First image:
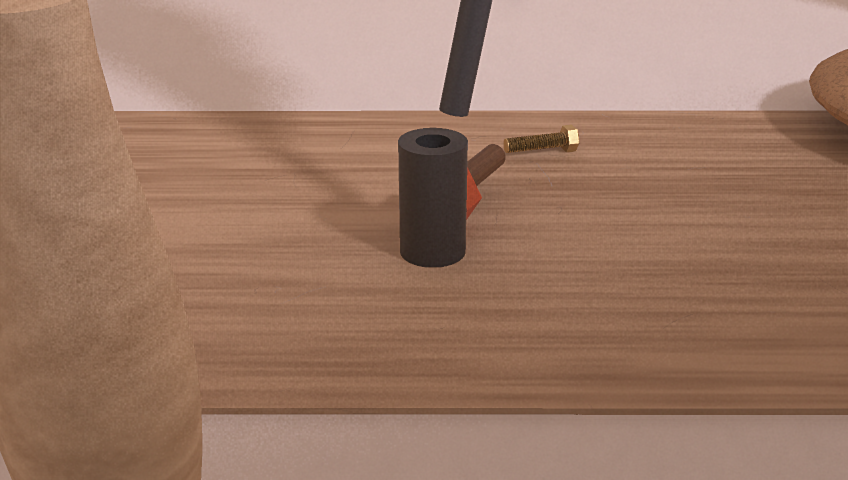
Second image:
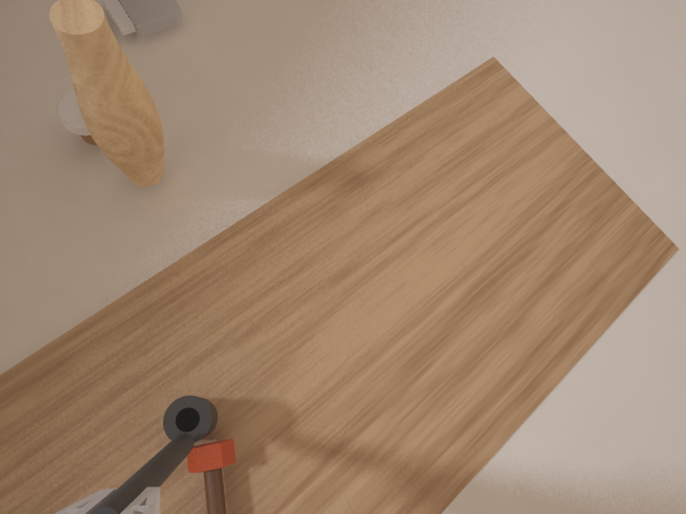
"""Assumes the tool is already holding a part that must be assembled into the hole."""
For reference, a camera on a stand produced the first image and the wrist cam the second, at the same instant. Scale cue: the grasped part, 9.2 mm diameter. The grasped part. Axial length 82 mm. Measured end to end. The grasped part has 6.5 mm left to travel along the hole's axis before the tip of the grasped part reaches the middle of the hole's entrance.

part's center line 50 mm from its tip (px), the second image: x=144, y=483
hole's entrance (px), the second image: x=187, y=419
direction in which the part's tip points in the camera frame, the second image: [-0.09, 0.15, 0.98]
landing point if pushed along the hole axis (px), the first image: x=453, y=131
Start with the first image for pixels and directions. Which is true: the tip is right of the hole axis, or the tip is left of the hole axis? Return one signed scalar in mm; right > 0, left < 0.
6.3
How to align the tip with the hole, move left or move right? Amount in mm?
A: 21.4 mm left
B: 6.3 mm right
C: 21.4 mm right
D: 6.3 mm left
D
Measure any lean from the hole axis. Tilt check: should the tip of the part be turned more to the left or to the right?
right
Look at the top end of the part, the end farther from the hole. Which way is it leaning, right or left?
Right
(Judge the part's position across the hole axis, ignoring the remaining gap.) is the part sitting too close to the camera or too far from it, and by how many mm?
too far from the camera, 7.8 mm
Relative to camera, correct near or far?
Near
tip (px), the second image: x=183, y=444
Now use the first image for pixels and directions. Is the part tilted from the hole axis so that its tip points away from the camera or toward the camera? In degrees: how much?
toward, 5 degrees
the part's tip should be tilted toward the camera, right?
no
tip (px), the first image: x=453, y=111
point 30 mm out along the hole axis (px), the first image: x=433, y=45
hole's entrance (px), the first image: x=432, y=141
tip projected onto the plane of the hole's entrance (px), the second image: x=185, y=443
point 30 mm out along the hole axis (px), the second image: x=177, y=420
